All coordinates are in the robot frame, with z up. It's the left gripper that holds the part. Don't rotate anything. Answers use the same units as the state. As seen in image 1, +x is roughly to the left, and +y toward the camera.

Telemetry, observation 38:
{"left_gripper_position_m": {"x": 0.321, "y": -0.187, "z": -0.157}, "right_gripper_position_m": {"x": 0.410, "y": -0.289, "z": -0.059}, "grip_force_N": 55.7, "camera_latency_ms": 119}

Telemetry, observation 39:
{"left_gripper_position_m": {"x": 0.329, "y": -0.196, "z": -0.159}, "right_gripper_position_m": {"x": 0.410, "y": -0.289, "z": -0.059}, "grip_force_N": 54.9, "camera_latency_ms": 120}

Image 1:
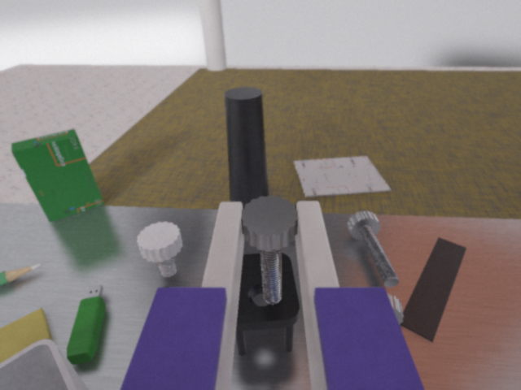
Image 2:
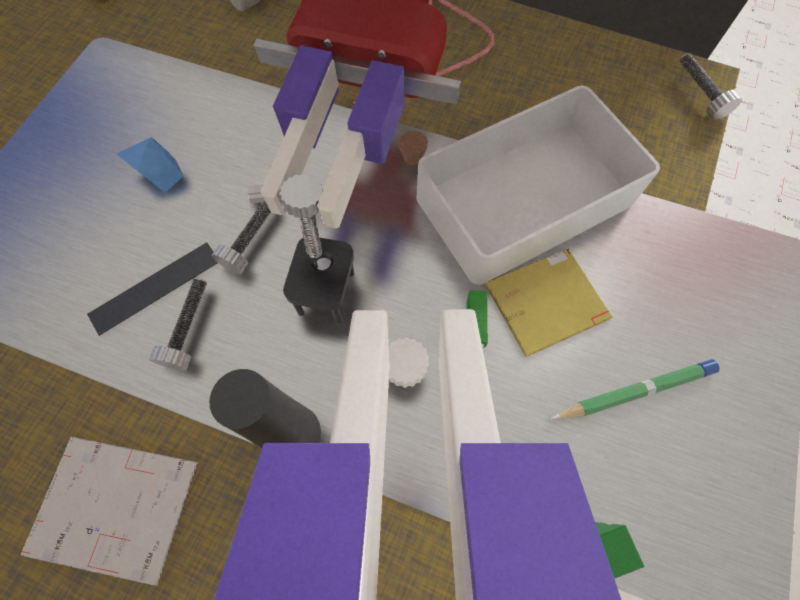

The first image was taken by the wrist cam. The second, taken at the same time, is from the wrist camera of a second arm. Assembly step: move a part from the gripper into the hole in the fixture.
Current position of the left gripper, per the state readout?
{"x": 0.329, "y": -0.196, "z": -0.159}
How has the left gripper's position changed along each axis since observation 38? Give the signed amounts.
{"x": 0.008, "y": -0.009, "z": -0.002}
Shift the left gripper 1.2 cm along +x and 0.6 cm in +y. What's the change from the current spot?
{"x": 0.012, "y": 0.006, "z": 0.000}
